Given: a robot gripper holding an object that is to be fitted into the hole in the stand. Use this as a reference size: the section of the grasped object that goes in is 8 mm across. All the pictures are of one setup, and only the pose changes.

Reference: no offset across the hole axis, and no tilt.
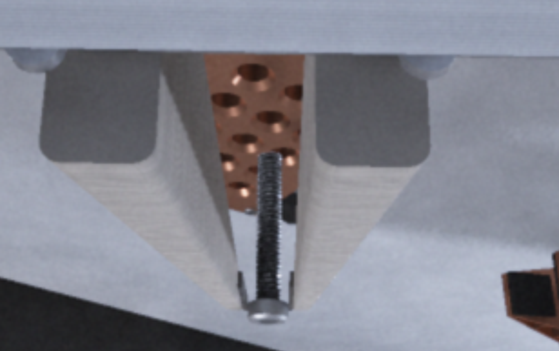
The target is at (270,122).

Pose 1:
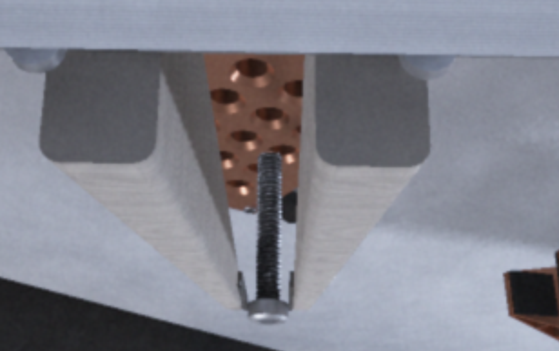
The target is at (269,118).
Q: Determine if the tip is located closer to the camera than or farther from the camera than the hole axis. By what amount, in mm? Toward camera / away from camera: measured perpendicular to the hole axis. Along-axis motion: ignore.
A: Farther, 2.4 mm
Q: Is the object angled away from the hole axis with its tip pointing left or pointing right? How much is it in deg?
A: 0 degrees
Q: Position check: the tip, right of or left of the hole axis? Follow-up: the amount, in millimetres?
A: Right, 0.2 mm
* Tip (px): (269,156)
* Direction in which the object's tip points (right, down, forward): [0.00, -0.98, 0.21]

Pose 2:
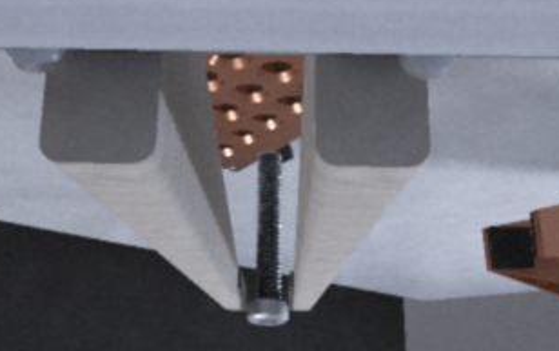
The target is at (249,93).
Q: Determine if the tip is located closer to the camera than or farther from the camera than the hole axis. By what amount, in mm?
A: Closer, 1.0 mm
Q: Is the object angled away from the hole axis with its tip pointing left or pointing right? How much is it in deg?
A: Right, 3 degrees
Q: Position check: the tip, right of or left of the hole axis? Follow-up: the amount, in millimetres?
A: Right, 5.8 mm
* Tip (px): (269,156)
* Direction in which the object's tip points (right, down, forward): [0.00, -0.98, 0.21]

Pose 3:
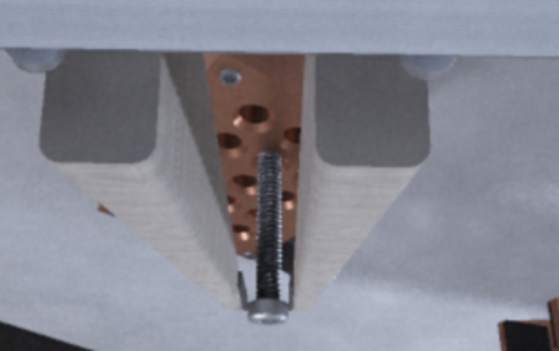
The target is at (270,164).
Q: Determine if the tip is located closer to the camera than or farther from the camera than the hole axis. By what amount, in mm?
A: Closer, 7.4 mm
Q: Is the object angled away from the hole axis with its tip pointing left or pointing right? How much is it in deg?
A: Left, 2 degrees
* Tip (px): (269,156)
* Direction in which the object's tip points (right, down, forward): [0.00, -0.98, 0.21]

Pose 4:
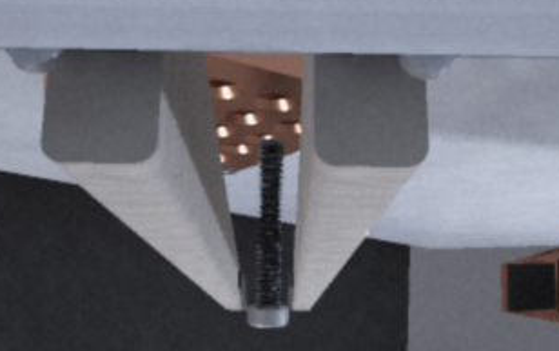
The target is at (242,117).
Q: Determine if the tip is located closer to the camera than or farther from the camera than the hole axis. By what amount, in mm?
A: Farther, 7.3 mm
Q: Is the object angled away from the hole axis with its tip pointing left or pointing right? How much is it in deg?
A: Right, 1 degree
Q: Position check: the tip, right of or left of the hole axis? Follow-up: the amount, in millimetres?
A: Right, 8.3 mm
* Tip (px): (271,139)
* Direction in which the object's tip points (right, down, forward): [0.03, -0.98, -0.19]
